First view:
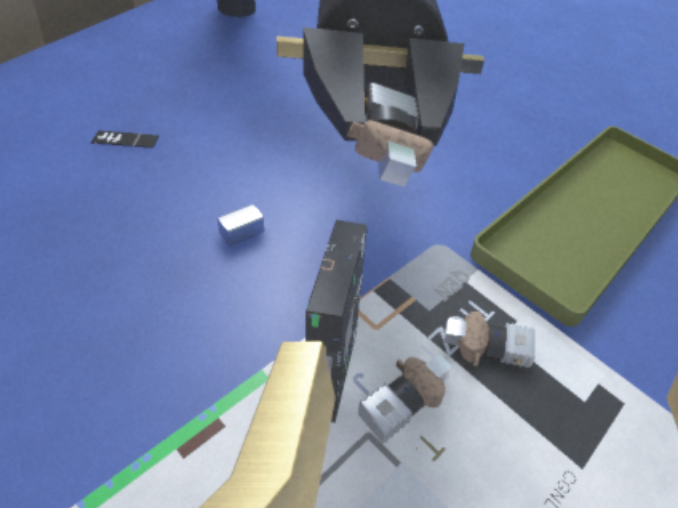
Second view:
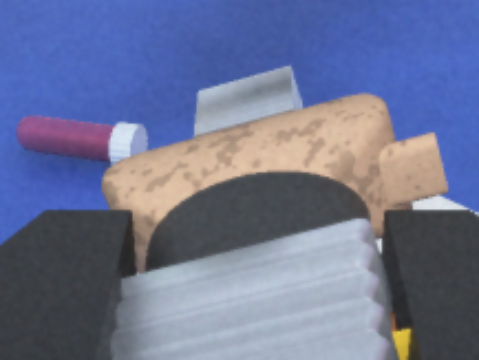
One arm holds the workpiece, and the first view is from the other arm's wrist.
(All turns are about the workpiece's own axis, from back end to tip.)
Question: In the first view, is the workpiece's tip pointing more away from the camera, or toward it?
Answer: toward
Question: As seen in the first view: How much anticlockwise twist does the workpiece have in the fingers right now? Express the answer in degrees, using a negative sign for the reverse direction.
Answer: -17
